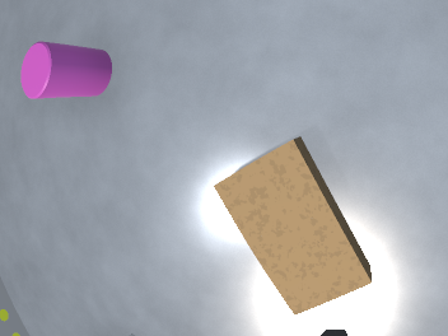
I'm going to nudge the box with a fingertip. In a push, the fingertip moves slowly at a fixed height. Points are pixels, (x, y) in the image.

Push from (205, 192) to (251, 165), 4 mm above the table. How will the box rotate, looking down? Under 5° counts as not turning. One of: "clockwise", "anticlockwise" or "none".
clockwise
